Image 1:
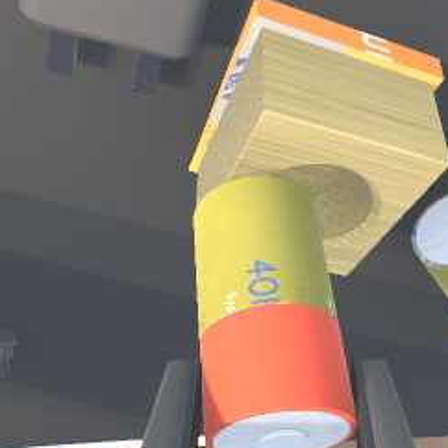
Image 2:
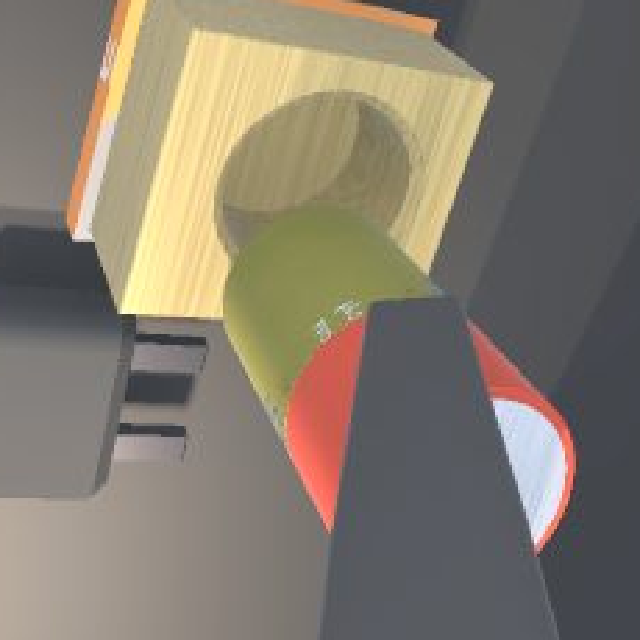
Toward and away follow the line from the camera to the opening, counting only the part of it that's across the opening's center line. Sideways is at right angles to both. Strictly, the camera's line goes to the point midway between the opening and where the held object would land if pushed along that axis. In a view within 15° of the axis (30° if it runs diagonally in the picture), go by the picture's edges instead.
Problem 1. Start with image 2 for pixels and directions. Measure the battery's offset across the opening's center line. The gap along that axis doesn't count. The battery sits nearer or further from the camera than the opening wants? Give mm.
Further, 12.2 mm.
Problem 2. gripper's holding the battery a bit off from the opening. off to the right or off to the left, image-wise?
to the left
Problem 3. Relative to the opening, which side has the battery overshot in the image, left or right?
Left
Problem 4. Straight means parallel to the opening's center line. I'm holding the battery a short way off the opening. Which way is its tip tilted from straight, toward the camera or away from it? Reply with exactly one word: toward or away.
away
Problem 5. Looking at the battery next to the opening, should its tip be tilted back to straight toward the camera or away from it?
Its tip should be tilted back toward the camera.
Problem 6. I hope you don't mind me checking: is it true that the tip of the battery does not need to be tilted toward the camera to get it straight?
No
